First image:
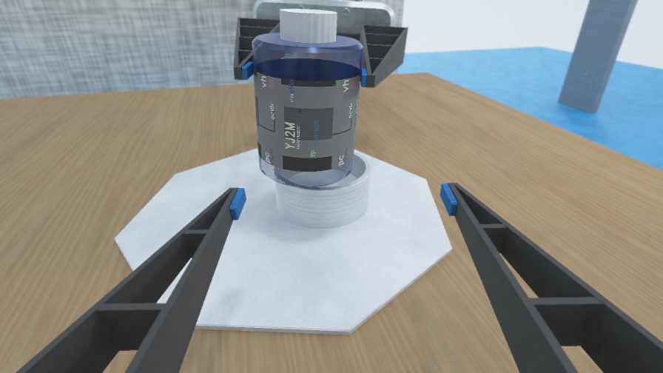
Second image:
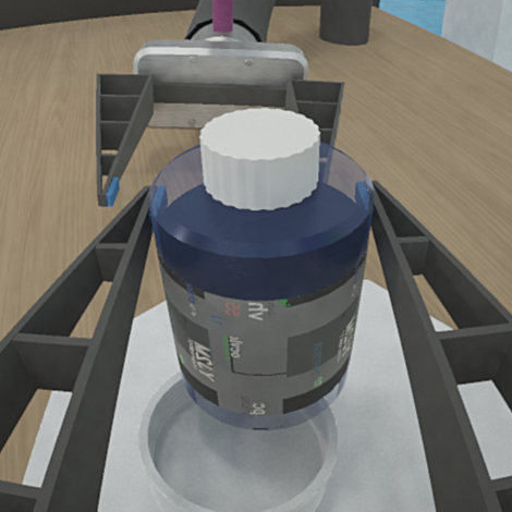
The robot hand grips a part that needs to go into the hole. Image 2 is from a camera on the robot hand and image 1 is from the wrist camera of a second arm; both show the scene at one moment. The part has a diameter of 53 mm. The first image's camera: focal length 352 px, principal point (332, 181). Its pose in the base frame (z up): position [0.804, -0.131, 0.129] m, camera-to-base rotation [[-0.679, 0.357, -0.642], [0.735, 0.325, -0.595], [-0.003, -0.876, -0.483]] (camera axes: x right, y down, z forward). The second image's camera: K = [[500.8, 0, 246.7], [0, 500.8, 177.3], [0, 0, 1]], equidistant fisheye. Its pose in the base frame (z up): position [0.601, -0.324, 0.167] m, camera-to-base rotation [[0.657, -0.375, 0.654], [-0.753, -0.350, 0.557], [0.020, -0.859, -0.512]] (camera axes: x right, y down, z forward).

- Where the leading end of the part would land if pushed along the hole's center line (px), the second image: (263, 380)
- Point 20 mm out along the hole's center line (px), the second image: (238, 396)
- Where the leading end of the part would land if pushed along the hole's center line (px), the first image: (306, 180)
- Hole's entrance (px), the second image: (238, 431)
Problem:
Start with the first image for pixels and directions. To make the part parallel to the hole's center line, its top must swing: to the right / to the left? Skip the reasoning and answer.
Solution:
Left
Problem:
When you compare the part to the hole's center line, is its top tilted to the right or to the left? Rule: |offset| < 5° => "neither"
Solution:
neither
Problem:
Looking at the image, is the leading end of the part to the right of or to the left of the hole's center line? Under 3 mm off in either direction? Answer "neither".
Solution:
Left
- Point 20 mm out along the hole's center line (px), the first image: (321, 136)
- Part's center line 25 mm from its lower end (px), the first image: (306, 124)
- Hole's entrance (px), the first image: (322, 165)
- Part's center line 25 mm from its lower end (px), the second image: (263, 308)
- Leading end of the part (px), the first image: (306, 166)
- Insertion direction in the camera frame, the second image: [-0.02, 0.86, 0.51]
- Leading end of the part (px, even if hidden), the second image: (264, 363)
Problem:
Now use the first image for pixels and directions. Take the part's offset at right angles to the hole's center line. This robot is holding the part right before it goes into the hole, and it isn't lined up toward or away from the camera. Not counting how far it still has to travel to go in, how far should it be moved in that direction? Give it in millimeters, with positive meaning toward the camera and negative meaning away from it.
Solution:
-19.3 mm
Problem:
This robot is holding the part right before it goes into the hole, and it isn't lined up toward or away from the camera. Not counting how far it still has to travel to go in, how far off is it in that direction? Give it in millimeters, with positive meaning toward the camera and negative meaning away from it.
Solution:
+19.3 mm
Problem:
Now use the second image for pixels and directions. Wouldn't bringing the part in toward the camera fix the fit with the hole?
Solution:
Yes
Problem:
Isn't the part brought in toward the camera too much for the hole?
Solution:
No
